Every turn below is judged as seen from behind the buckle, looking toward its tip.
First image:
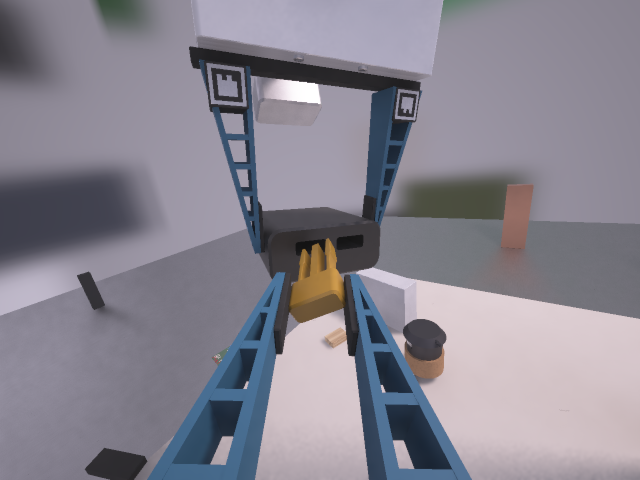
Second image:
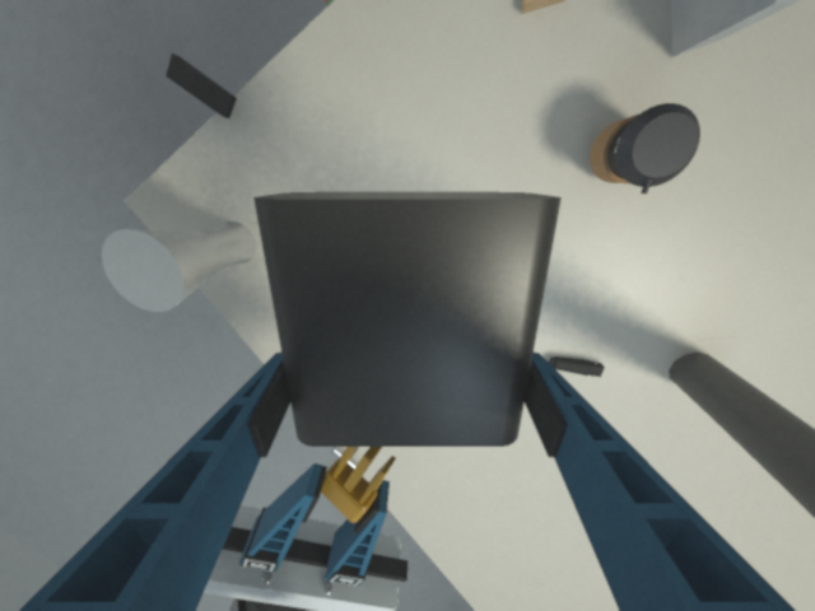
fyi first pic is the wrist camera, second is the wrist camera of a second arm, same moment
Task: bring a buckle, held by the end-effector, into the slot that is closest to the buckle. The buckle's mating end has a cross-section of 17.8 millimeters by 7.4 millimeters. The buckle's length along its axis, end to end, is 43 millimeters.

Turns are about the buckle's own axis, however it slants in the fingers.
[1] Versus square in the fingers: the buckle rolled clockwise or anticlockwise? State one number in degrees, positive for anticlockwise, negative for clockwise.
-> 29
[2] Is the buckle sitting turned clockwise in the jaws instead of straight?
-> No
